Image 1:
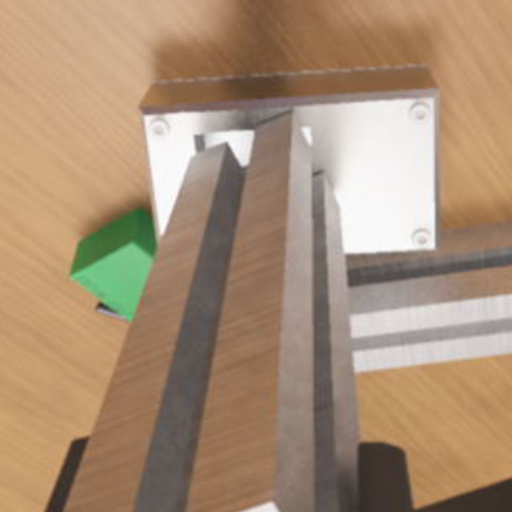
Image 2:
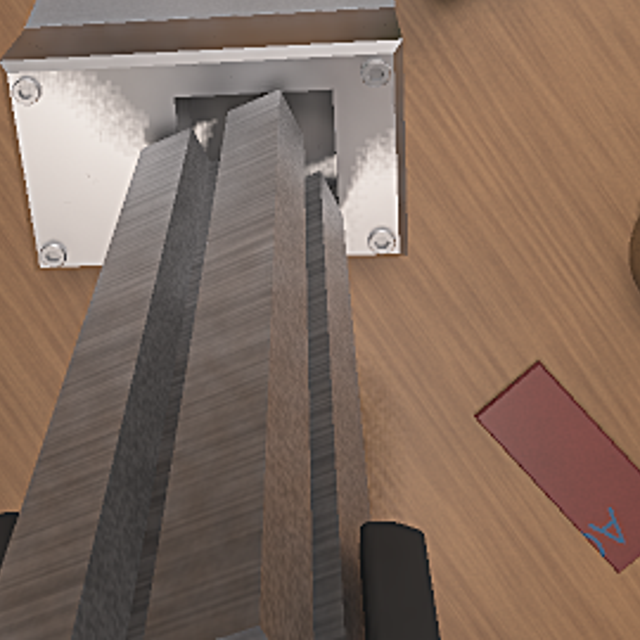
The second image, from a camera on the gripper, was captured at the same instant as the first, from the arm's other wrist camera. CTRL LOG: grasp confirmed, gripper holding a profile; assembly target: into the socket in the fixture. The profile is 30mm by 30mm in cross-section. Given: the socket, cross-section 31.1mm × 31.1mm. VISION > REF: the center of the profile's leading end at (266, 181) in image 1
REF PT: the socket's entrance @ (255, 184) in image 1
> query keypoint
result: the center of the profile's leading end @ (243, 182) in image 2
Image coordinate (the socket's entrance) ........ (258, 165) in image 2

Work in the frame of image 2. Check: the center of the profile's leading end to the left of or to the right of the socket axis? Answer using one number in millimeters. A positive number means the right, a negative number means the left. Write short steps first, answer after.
Leading end at (243, 182), socket at (258, 165)
Gap along the axis ≈ 3.2 mm
Pushed straight in, it lands at (244, 175)
Its miss has a component of 13.4 px to the left
Scale that way ≈ 4.98 px/mm
Offset = 13.4 / 4.98 = 2.7 mm
So: -2.7
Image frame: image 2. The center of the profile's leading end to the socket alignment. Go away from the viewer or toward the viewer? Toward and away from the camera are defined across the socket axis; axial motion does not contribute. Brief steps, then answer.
Image 2: leading end at (243, 182), socket at (258, 165)
Image 1: leading end at (266, 181), socket at (255, 184)
Let g be the gap along the axis, d the offset away from image 2's camera, and s the offset to the right in image 2
s ≈ -2.7 mm
In image 2 it looks 3.8 mm out along the axis: 0.44 g + 0.9 d + 0.01 s = 3.8
In image 1 it looks -1.1 mm out along the axis: 0.43 g - 0.9 d + 0.01 s = -1.1
Solving: g = 3.2 mm, d = 2.7 mm
So: toward
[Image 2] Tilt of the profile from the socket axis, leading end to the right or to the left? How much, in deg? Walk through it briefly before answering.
Leading end at (243, 182)
50 mm back along its center line: (227, 328)
If it were straight, that would be at (223, 331)
The difference has a component of 3.9 px to the right
At about 6.52 px/mm, that's 3.9 / 6.52 = 0.6 mm
Its tail end leans asin(0.6 / 50) = 1° that way, so its leading end points to the left
So: 1 degree left
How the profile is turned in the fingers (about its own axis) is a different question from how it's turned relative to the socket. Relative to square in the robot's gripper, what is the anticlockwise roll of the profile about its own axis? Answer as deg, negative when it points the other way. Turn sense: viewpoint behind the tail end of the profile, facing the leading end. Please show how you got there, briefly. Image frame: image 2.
Across its leading end, its midline runs from (176, 210) to (312, 154)
Square in the fingers, that would run from (167, 181) to (318, 184)
So it's rolled about 26° anticlockwise
So: 26
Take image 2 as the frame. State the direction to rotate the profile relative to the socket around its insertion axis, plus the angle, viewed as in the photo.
clockwise, 21°
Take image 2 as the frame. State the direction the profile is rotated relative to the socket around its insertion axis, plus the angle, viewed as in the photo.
counterclockwise, 21°
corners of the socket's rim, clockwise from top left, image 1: (192, 134), (309, 127), (316, 232), (204, 238)
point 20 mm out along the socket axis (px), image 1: (251, 219)
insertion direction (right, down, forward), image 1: [0.02, -0.33, 0.94]
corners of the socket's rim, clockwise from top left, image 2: (174, 97), (332, 89), (340, 230), (189, 236)
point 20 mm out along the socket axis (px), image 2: (253, 213)
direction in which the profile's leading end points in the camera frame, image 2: [0.03, -0.35, 0.94]
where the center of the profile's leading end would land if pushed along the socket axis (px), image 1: (266, 176)
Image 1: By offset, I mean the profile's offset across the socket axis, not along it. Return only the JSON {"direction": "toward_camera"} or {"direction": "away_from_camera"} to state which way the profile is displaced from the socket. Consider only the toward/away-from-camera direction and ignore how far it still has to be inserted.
{"direction": "toward_camera"}
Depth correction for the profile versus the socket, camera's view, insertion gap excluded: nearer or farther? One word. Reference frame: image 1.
farther
